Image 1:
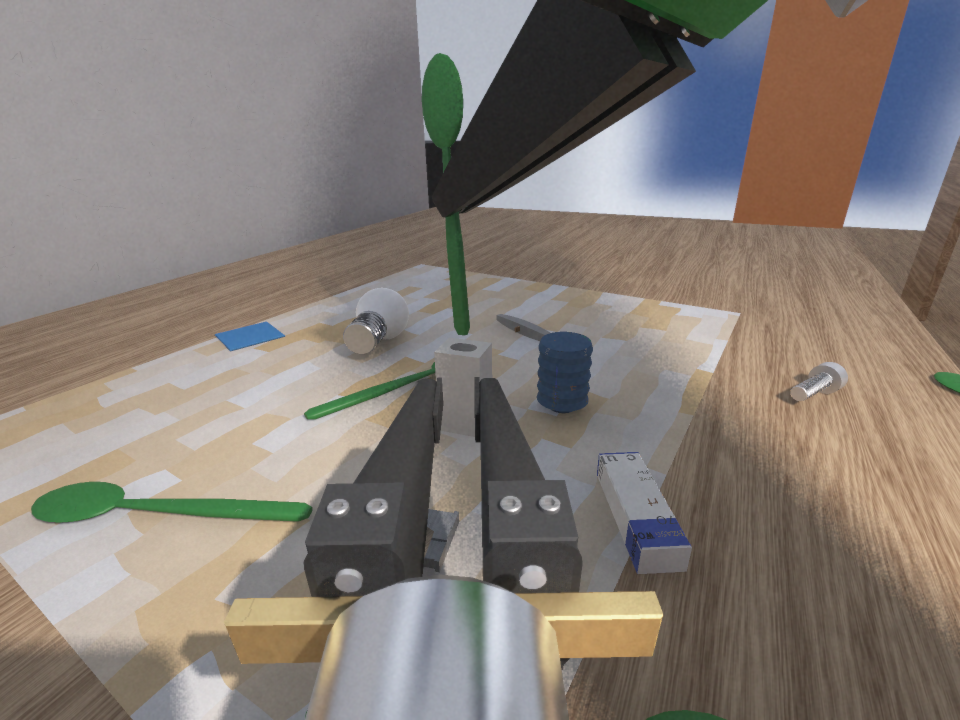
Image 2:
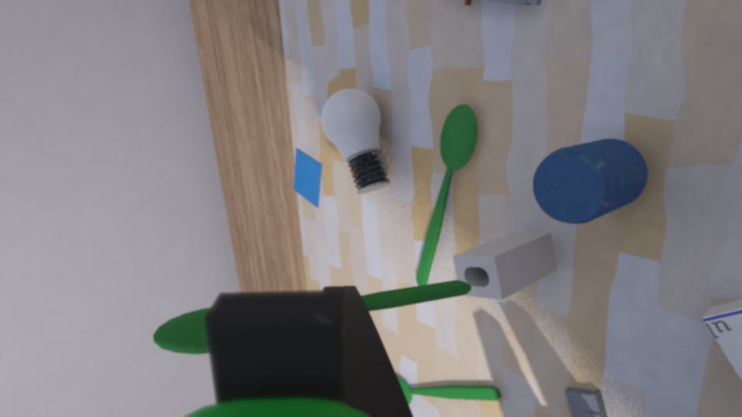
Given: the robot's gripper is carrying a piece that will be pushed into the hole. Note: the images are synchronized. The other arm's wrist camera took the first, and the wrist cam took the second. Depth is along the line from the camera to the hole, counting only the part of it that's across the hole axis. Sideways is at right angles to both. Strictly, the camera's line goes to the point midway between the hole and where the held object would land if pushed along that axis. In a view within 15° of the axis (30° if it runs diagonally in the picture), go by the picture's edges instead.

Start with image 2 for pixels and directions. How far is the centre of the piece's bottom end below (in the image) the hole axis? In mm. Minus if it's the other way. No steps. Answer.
+2.2

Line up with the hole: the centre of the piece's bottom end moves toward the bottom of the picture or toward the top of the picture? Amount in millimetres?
2.2 mm up

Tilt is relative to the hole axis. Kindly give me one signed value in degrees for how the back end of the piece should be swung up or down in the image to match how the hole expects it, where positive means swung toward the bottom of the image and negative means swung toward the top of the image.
+11°

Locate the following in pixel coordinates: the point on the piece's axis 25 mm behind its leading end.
(425, 293)

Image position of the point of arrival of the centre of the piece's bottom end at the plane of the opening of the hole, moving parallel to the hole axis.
(478, 281)

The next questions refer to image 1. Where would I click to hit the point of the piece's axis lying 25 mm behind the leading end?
(458, 288)

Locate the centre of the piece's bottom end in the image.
(462, 334)

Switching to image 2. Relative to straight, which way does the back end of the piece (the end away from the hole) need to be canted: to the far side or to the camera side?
Camera side

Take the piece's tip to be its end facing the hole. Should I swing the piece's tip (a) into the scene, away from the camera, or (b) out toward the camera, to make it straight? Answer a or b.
a

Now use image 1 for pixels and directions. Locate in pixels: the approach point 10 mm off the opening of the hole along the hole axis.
(462, 330)

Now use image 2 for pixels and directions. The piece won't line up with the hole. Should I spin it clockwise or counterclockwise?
Spin it 21° counterclockwise.

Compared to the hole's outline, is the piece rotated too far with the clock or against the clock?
with

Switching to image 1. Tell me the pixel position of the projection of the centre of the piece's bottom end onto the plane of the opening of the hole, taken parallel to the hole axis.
(463, 348)

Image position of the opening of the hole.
(463, 347)

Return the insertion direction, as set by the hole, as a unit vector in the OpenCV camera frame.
[0.02, 0.90, 0.43]

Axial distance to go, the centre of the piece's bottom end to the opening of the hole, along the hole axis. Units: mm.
8.5 mm

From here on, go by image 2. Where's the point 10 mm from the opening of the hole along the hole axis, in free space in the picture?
(463, 282)

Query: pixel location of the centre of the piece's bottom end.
(467, 286)

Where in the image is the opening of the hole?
(476, 276)

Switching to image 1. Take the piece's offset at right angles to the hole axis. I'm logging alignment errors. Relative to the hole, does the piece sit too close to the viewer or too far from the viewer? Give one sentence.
It sits too close to the viewer.

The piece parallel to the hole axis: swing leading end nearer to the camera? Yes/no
no

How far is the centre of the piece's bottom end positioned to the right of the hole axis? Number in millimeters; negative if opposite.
-0.1
